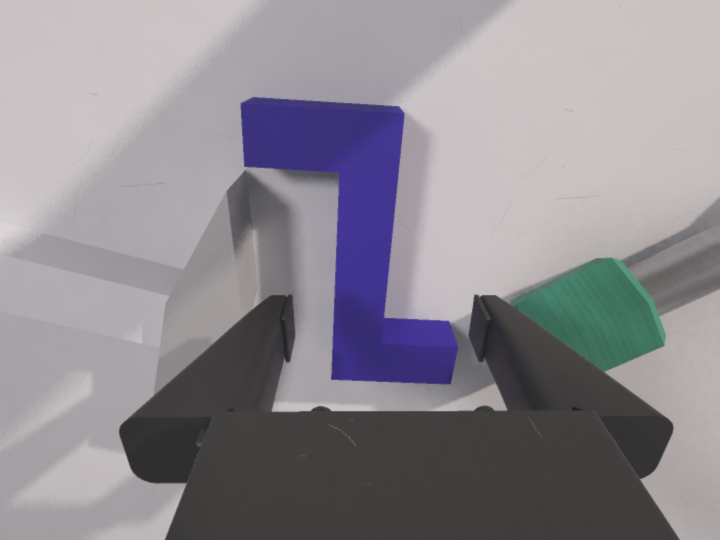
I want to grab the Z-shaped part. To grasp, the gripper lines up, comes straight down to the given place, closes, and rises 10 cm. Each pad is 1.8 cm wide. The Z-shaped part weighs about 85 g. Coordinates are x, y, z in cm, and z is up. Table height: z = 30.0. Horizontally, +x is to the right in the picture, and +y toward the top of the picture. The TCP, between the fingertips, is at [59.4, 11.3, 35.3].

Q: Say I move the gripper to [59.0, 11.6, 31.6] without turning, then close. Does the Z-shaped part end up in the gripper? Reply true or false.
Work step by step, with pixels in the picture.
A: Open fingertips: [294, 261] and [441, 261]
Their height above the table: 1.6 cm
Way in: clear.
The fingers overlap it by 0.6 cm from their tips.
Width at the pads: 2.2 cm
Once gripped, the pads press on it head-on.
Weight: about 85 g
Center of mass: [362, 255], 0.1 cm horizontally from the middle of where it's gripped
The pads can hold that.
Answer: true

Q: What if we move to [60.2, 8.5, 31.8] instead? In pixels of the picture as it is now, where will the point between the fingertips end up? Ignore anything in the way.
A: [394, 325]

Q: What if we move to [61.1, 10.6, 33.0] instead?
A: [421, 298]

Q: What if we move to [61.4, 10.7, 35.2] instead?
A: [437, 326]

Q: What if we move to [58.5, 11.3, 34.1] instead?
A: [358, 297]

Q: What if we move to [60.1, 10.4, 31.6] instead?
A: [393, 287]

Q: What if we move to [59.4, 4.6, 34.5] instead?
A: [378, 432]

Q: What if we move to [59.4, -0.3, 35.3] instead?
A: [377, 521]

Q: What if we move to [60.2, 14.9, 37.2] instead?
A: [420, 242]
